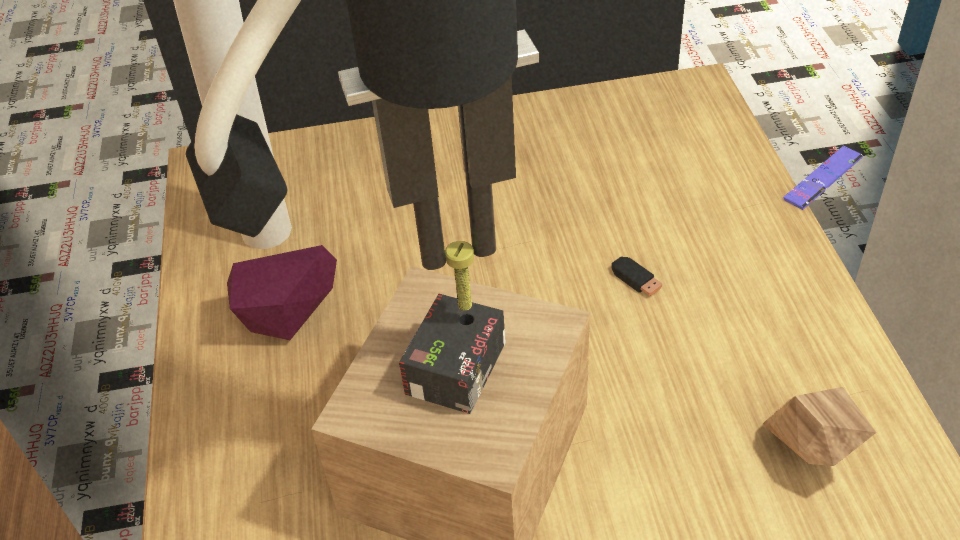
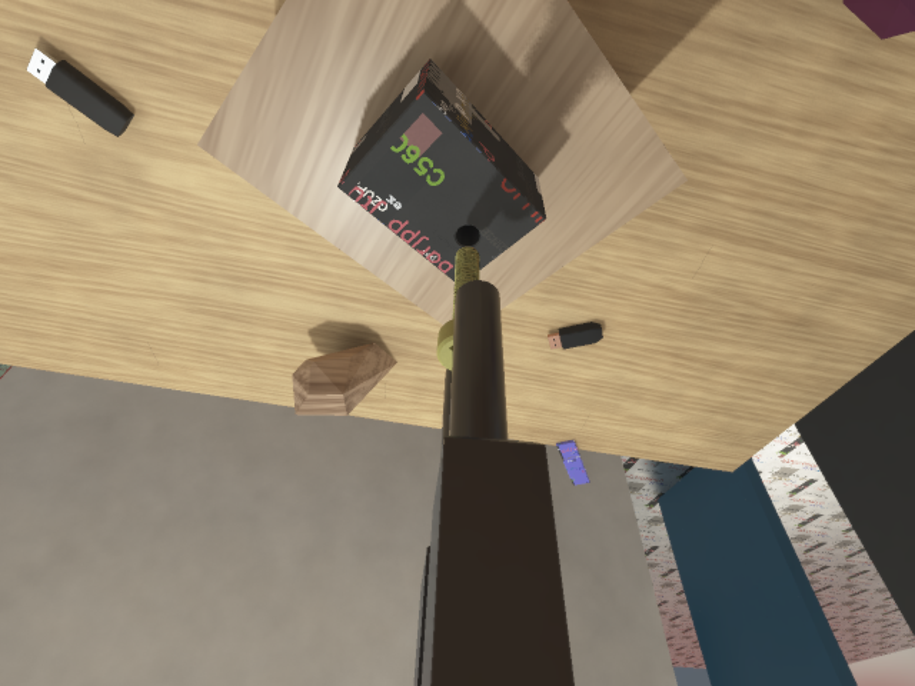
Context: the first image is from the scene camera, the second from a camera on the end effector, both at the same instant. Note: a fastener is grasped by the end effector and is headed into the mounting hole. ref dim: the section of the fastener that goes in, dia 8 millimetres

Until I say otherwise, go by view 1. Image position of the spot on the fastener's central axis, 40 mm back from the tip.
(459,256)
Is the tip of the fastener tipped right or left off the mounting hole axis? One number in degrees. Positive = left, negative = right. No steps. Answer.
0
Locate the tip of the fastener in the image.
(465,305)
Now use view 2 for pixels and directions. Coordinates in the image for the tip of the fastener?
(467,256)
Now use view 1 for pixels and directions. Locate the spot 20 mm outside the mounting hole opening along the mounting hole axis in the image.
(464,295)
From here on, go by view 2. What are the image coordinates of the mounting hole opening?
(467,236)
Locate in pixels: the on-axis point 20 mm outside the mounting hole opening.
(467,271)
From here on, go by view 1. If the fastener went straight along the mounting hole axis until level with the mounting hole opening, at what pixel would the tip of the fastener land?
(466,319)
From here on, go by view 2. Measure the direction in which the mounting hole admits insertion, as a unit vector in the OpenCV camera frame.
[0.01, -0.72, 0.70]
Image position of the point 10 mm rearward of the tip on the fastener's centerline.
(467,274)
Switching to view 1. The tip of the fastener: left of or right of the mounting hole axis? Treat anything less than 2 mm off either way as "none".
none
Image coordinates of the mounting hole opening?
(466,319)
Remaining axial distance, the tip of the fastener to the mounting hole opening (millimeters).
11.5 mm
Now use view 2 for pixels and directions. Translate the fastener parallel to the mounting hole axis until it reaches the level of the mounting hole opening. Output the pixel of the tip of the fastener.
(467,236)
